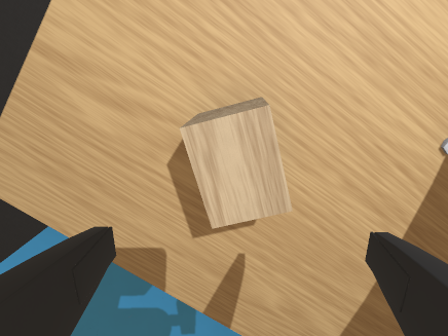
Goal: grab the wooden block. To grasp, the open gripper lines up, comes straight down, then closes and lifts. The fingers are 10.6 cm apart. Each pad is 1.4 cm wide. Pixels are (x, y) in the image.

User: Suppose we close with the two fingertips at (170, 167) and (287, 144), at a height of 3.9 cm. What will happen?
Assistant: It's held firmly, and lifts cleanly.
